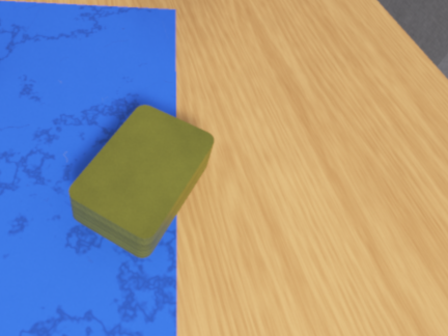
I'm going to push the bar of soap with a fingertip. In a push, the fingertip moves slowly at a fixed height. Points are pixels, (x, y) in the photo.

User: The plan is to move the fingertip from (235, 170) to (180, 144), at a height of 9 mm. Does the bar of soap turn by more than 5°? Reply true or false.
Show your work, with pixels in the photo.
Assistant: In the photo, it goes mostly left.
The center of mass is at (143, 175).
The push's line passes above the center of mass.
Pushing left, above the center of mass, turns it counterclockwise.
Answer: true
